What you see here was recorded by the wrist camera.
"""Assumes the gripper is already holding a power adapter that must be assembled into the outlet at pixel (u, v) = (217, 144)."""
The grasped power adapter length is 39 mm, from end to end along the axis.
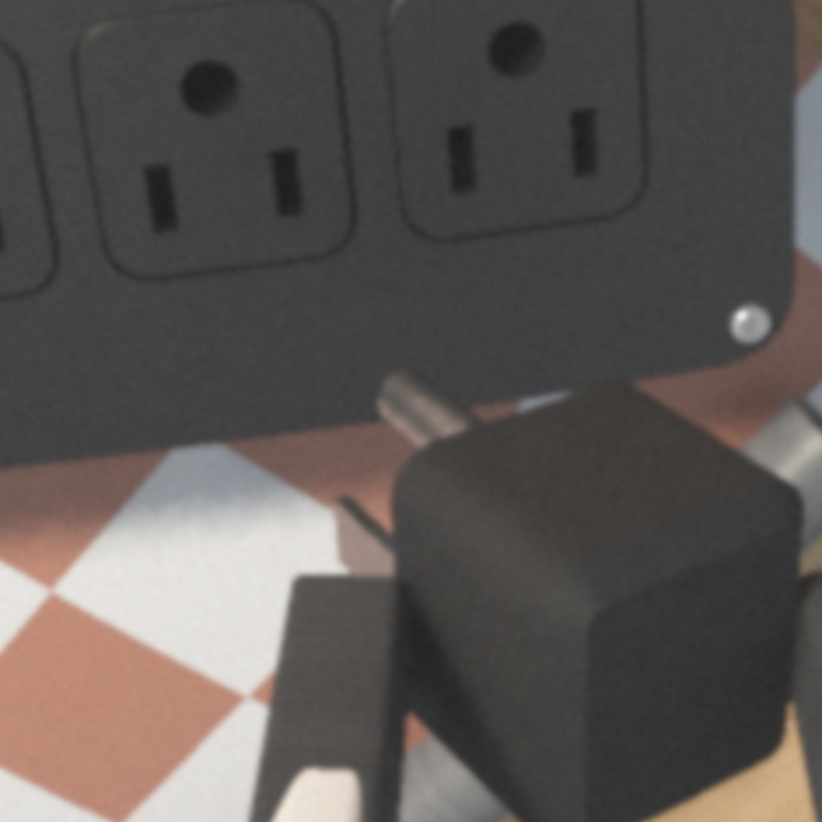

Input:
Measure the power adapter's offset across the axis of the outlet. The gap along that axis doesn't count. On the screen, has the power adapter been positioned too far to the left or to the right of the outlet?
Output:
It has been positioned too far to the right.
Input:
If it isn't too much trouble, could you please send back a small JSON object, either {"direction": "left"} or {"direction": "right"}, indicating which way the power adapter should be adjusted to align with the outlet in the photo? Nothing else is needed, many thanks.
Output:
{"direction": "left"}
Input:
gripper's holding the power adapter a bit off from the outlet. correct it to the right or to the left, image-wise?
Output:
to the left
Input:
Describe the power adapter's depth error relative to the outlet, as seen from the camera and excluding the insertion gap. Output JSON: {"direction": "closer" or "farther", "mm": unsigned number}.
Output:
{"direction": "farther", "mm": 16.6}
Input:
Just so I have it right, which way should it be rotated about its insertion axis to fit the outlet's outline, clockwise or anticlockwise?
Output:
Anticlockwise
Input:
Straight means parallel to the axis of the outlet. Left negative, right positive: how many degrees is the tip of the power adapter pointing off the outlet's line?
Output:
-22°
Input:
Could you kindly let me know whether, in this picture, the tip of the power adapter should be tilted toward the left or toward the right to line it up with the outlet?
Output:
The tip should be tilted toward the right.
